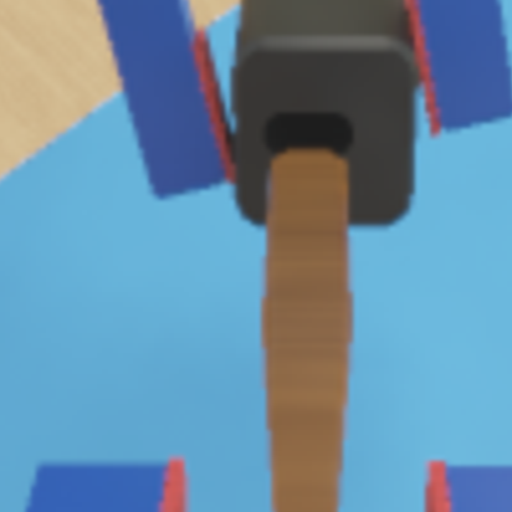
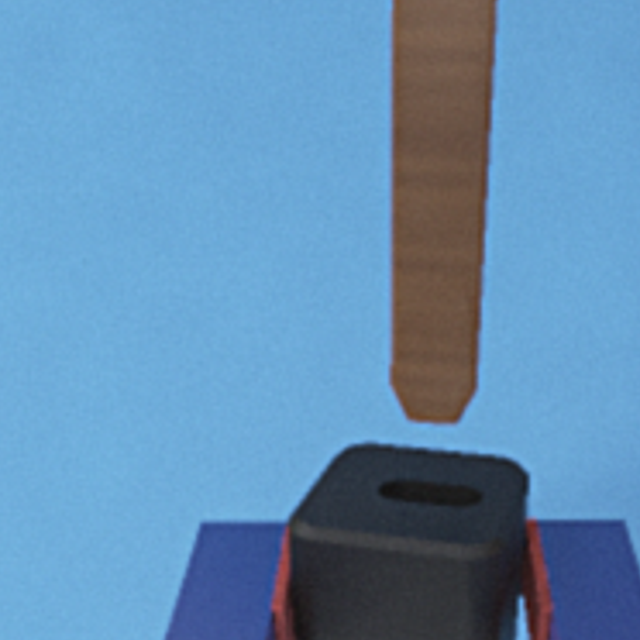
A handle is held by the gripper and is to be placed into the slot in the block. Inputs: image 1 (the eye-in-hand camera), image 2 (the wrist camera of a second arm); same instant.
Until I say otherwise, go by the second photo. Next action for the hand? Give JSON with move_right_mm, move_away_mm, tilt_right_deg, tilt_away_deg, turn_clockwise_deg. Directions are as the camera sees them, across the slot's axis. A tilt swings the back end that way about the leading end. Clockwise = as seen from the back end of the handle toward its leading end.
{"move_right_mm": 0.0, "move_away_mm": 0.0, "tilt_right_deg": 0, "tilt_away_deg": 0, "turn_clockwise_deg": 0}
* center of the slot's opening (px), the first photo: (308, 134)
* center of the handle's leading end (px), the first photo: (308, 157)
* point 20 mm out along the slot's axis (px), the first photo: (308, 188)
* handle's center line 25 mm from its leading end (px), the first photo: (307, 231)
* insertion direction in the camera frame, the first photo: [0.02, -0.59, 0.81]
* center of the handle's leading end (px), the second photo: (432, 420)
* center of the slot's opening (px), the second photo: (430, 493)
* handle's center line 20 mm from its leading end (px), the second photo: (437, 236)
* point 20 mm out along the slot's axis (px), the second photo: (435, 323)
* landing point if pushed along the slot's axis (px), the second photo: (430, 493)
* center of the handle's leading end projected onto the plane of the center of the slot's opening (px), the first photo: (308, 134)
